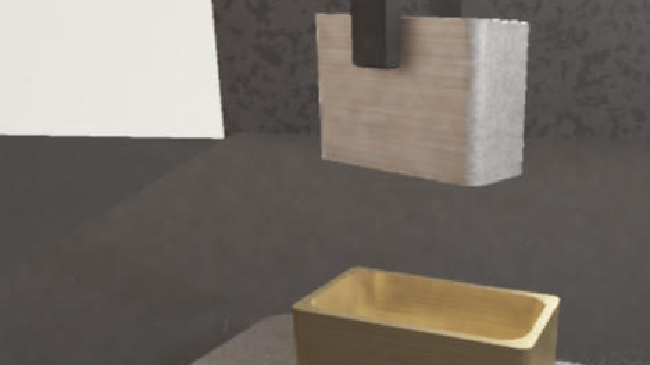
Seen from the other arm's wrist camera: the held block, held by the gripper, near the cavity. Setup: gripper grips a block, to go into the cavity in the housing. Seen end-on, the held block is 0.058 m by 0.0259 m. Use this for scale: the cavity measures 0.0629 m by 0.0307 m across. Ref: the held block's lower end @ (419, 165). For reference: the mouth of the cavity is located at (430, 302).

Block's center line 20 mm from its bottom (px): (419, 95)
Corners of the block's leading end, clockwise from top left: (315, 157), (376, 147), (527, 172), (474, 188)
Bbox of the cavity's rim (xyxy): [301, 269, 550, 344]
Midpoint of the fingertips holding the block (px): (415, 67)
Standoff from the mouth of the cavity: 3.6 cm
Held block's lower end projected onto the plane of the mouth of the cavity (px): (419, 279)
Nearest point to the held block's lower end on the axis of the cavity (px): (431, 178)
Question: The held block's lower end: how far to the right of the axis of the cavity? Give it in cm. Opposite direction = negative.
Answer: -0.3
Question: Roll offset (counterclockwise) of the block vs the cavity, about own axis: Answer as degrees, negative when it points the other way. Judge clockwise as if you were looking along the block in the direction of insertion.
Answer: -16
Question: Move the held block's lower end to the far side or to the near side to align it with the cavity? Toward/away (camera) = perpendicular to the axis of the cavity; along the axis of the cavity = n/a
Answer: Near side
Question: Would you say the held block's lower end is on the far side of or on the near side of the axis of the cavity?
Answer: Far side
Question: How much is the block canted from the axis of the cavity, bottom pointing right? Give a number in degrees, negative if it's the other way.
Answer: 0
